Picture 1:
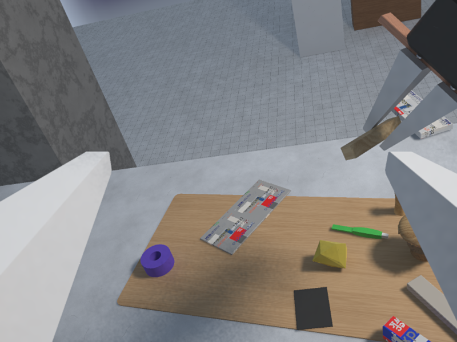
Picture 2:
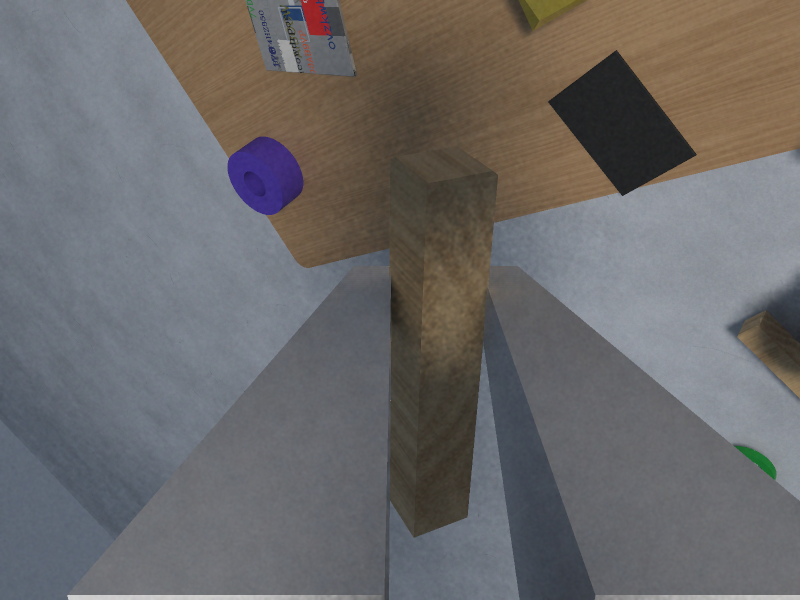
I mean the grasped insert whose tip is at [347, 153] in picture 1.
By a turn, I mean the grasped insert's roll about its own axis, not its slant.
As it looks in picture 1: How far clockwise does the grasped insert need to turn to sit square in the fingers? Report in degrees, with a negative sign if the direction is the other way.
-26
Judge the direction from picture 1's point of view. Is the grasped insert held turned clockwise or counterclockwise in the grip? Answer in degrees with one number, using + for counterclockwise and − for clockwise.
-26
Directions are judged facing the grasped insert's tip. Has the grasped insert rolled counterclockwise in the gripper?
no
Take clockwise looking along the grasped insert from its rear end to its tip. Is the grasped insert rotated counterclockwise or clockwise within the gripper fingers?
counterclockwise
